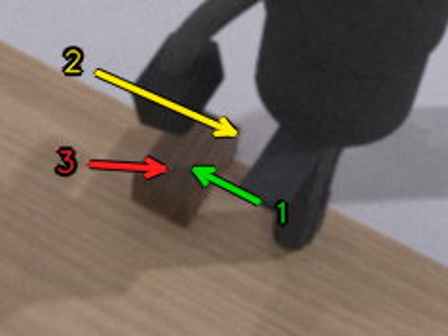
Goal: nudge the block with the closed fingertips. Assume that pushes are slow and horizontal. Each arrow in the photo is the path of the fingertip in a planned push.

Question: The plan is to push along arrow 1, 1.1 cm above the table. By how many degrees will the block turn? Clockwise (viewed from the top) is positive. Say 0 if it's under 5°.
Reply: 0
